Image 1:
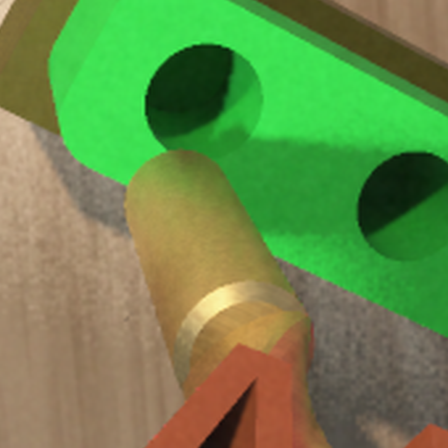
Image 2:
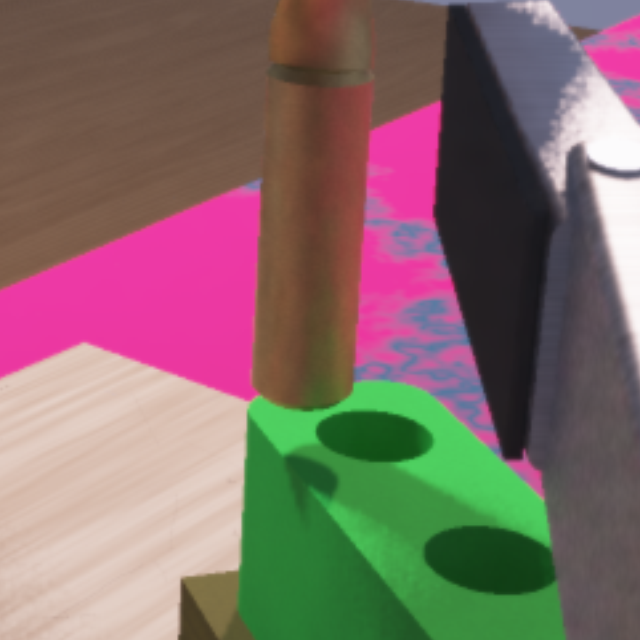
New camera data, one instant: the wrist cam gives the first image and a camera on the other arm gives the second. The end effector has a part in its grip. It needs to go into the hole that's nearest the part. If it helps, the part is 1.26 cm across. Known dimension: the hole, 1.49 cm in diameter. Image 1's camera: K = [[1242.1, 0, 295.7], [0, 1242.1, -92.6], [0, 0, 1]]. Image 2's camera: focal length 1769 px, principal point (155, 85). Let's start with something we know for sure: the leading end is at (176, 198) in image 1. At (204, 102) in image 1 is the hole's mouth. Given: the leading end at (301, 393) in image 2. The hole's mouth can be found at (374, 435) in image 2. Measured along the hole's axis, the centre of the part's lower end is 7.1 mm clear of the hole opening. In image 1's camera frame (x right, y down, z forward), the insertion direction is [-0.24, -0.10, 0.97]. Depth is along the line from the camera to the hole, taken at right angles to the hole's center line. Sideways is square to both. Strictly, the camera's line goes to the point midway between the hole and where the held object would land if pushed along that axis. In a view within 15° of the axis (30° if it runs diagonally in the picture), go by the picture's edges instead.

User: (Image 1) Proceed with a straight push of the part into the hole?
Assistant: No. Move the part 8.5 mm to the right and 6.3 mm toward the viewer. Then slide it straight in.

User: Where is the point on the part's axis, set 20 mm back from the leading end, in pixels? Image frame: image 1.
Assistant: (204, 261)

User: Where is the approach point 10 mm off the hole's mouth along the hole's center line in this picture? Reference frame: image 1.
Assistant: (219, 124)

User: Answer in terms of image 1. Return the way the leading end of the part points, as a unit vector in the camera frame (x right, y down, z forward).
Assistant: [-0.24, -0.10, 0.97]

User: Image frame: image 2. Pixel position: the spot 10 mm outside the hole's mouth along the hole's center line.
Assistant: (379, 362)

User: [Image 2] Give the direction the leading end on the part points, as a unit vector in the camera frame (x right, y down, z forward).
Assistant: [-0.03, 0.97, 0.25]

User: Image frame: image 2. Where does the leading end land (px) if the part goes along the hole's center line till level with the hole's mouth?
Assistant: (298, 446)

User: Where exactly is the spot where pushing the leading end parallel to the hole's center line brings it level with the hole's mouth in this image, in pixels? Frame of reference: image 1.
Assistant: (167, 179)
